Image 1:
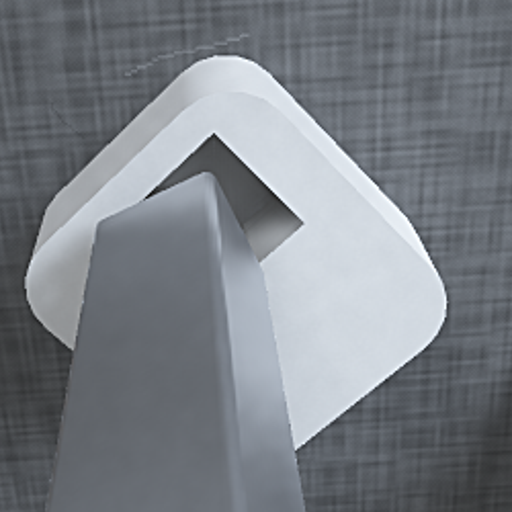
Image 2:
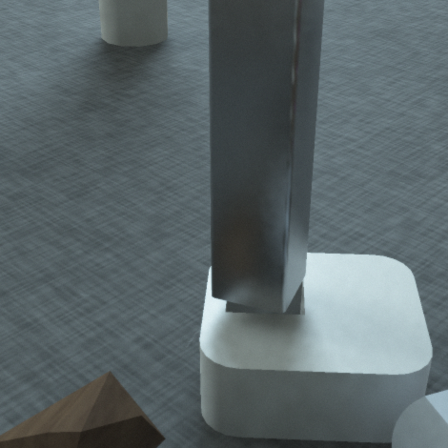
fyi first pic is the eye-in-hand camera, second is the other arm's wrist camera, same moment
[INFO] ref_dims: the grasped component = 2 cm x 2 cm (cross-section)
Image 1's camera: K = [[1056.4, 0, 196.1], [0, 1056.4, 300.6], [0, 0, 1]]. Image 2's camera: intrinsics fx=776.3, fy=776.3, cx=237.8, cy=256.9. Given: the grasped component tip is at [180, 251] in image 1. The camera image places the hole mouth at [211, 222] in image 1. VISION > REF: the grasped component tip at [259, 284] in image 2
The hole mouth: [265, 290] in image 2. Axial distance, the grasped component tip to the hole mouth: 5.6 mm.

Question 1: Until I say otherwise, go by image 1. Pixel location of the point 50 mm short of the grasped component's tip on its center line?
[182, 432]
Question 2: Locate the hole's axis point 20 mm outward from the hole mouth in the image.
[216, 276]
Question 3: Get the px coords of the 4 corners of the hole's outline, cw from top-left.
[118, 222], [213, 132], [305, 223], [210, 306]
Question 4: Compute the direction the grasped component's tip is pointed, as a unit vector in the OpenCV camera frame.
[-0.02, -0.44, 0.90]
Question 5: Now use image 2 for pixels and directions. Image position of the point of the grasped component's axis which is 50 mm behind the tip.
[264, 103]
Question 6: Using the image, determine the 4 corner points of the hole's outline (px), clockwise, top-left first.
[229, 268], [303, 270], [305, 314], [225, 312]
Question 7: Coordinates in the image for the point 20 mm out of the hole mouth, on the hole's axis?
[268, 227]
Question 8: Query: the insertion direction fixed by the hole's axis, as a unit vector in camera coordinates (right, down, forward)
[-0.01, 0.84, 0.54]
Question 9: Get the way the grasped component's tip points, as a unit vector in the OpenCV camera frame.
[-0.01, 0.84, 0.54]
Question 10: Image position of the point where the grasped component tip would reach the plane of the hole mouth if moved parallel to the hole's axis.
[258, 301]
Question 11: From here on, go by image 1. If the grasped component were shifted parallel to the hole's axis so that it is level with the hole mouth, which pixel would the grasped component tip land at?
[180, 237]
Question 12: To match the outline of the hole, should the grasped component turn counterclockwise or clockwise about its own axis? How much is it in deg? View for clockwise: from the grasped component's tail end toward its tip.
Counterclockwise, 18°
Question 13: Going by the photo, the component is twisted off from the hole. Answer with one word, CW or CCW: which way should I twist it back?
CCW
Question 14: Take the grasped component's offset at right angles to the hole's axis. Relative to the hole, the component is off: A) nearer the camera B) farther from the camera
B
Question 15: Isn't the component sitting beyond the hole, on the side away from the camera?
Yes
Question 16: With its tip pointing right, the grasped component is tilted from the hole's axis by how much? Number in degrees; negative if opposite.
0
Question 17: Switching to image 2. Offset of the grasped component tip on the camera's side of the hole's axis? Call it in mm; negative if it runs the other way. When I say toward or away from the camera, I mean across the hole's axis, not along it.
+5.3
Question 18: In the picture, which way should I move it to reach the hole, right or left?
right
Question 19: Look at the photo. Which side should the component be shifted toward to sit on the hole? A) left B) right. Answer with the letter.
B
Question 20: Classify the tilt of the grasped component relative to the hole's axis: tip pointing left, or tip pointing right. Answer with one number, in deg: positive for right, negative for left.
0
